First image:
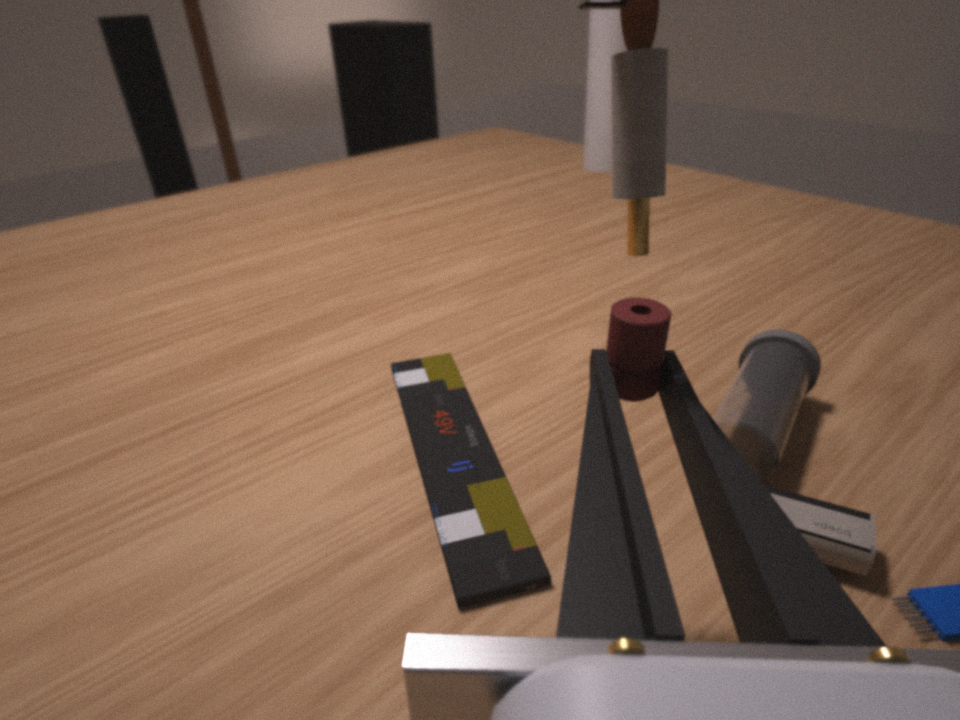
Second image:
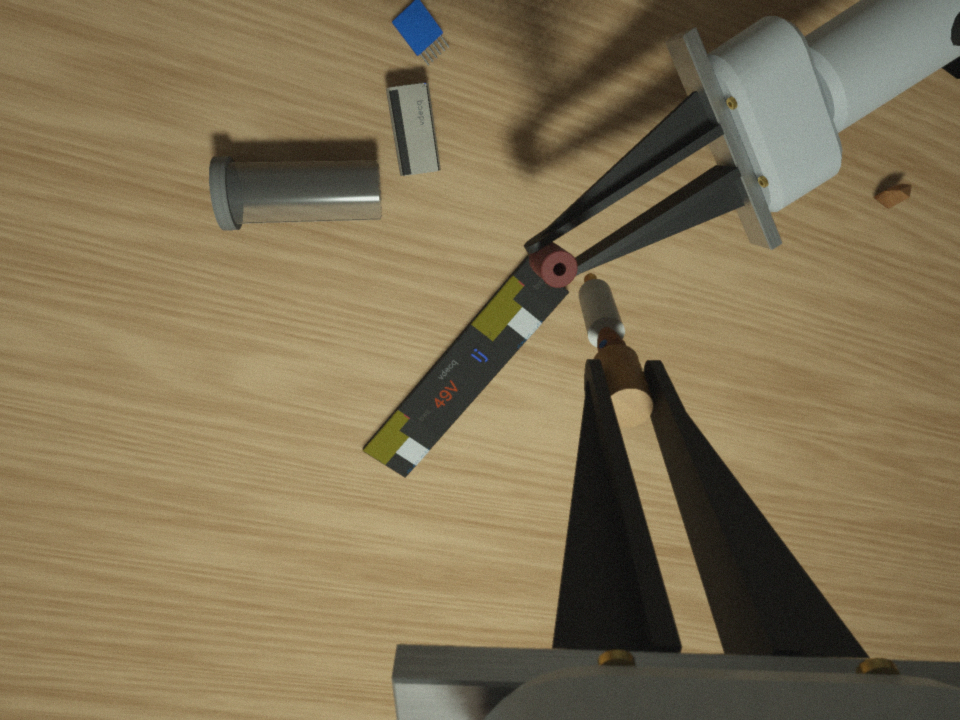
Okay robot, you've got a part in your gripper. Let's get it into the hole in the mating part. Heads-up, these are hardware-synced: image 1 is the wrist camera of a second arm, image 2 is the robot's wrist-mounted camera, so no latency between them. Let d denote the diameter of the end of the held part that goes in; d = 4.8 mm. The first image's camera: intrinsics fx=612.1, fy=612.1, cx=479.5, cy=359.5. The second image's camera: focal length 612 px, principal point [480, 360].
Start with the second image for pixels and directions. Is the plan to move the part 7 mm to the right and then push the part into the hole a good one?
Not yet. That move goes the wrong way. Swing the part's back end 9.8° to the right and 10.8° toward the top of the picture, pivoting on its tip. Move the part 7 mm to the left. Then push it straight in.
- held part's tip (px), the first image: [638, 254]
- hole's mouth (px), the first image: [641, 309]
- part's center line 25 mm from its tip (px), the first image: [638, 137]
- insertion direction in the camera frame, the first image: [0.01, 0.85, 0.53]
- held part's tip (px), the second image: [590, 278]
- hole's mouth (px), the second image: [559, 269]
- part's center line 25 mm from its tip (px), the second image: [599, 309]
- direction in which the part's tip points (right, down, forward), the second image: [0.03, -0.52, 0.85]
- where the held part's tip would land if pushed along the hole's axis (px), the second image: [577, 269]
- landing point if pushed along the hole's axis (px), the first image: [629, 320]
